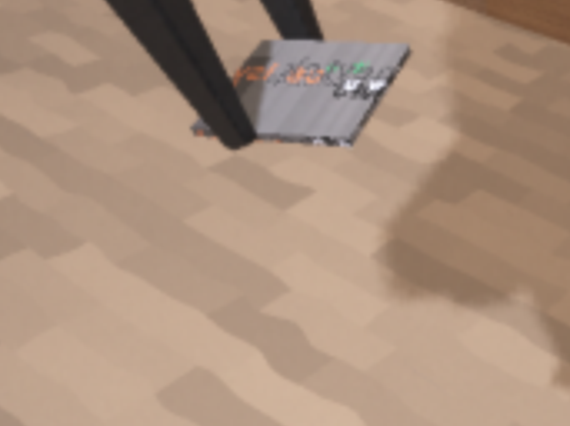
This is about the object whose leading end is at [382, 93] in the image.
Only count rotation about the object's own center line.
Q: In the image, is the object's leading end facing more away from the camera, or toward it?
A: Toward

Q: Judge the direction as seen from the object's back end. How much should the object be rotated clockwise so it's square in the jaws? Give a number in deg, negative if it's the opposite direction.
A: -18
